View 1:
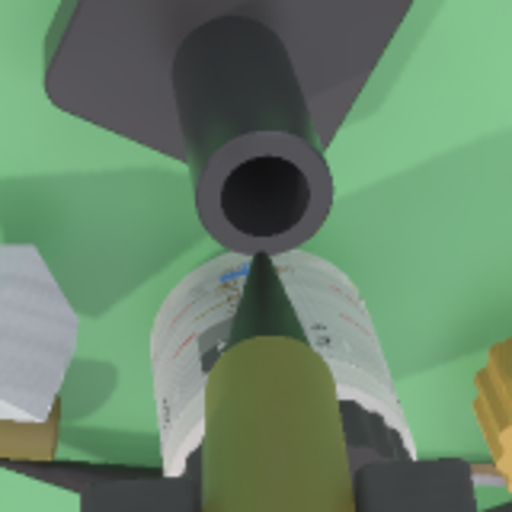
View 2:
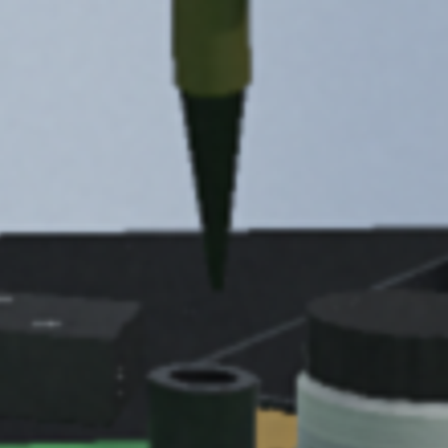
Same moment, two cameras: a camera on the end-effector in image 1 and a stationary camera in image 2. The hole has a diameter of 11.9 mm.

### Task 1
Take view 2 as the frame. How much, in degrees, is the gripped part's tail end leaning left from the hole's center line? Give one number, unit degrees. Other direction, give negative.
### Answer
2.5
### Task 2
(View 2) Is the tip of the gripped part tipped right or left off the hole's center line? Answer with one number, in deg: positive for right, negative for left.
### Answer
2.5
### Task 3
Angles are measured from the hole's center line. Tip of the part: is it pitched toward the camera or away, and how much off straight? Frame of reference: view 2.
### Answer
Away, 10.5°
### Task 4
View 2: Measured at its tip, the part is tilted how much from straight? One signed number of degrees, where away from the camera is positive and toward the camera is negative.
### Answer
+10.5°
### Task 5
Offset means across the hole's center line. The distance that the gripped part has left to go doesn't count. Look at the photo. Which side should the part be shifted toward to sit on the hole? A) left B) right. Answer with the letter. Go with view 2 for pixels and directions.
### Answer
A
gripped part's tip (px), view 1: [261, 260]
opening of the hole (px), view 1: [265, 197]
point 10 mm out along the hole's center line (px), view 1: [275, 234]
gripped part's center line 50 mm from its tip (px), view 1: [275, 460]
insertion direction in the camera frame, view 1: [-0.16, -0.61, 0.77]
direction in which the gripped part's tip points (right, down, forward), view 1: [-0.06, -0.49, 0.87]
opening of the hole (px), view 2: [203, 376]
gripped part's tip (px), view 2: [217, 289]
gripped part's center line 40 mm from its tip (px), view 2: [211, 63]
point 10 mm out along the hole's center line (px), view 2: [204, 318]
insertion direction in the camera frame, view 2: [-0.02, 1.00, 0.03]
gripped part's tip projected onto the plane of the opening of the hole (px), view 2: [215, 379]
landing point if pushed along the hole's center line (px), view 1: [246, 200]
